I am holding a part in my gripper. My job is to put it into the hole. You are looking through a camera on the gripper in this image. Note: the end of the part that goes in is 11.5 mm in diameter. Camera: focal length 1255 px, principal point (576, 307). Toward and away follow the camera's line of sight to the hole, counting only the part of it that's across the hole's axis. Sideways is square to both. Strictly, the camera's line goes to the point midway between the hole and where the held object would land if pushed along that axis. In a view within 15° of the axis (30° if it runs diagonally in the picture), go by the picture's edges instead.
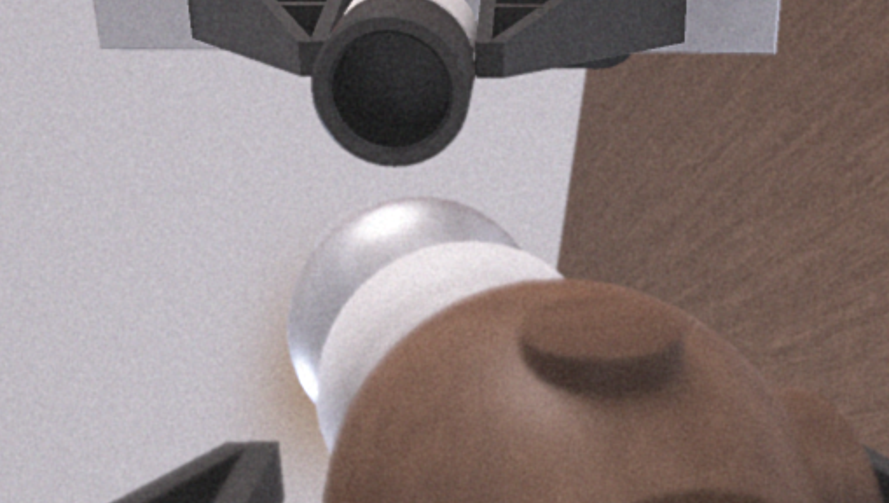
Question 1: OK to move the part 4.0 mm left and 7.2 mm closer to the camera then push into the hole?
Not yet. Swing the part's tail end 17 degrees left and 12 degrees farther from the camera, pivoting on its tip. Then make that move, and slide it straight in.
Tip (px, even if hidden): (372, 263)
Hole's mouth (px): (390, 92)
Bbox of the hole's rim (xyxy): [331, 34, 448, 148]
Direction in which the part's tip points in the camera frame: [-0.37, -0.33, 0.87]
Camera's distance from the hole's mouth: 13.7 cm
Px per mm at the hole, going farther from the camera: 9.0
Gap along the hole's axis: 27.0 mm
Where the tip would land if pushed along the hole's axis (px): (404, 165)
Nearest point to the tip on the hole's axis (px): (355, 177)
